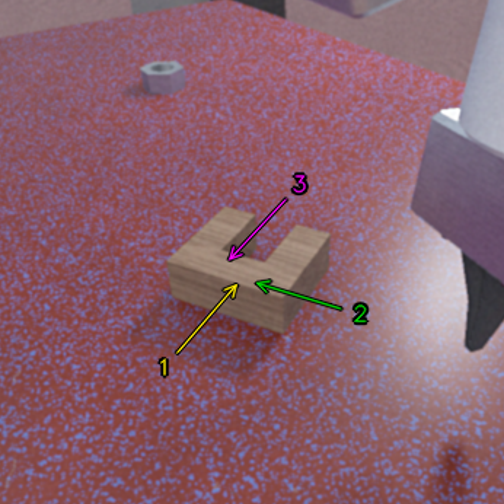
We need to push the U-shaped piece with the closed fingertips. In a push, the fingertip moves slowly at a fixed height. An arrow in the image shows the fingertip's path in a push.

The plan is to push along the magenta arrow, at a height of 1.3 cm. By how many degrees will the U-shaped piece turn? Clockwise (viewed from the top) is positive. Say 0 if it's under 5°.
-25
